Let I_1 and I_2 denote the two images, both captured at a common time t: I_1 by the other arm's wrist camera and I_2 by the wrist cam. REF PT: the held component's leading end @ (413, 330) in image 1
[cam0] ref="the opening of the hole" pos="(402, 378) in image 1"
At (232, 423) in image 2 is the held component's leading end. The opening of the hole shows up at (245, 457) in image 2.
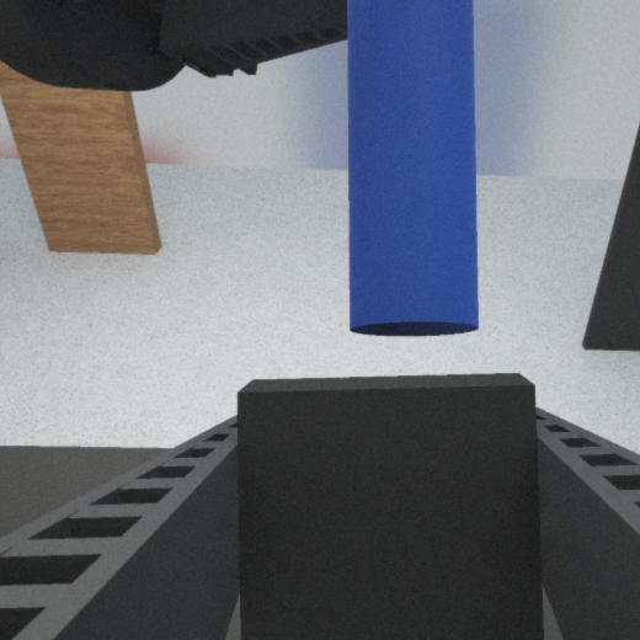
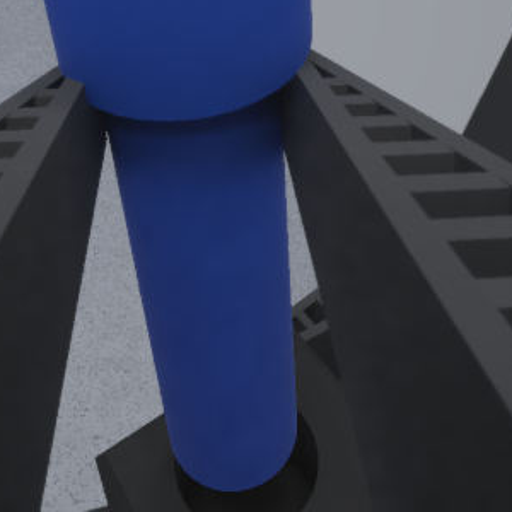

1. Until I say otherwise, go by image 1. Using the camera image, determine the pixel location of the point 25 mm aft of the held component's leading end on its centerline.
(412, 222)
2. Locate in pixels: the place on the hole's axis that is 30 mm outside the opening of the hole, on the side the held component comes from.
(399, 247)
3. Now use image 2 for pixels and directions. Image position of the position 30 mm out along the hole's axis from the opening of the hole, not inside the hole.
(239, 381)
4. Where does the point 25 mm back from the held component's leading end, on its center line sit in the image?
(224, 356)
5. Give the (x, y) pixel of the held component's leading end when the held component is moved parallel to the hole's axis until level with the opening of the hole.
(235, 449)
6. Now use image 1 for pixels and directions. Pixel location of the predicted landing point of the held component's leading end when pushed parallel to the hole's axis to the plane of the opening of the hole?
(415, 378)
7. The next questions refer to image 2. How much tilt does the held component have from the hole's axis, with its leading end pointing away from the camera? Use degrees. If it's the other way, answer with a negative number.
-0.5
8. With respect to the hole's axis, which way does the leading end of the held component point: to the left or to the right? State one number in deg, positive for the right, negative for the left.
0.9
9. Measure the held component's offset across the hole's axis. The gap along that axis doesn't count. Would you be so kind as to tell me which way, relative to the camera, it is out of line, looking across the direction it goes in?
Away from the camera
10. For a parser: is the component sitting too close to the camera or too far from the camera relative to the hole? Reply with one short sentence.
It is too far from the camera.
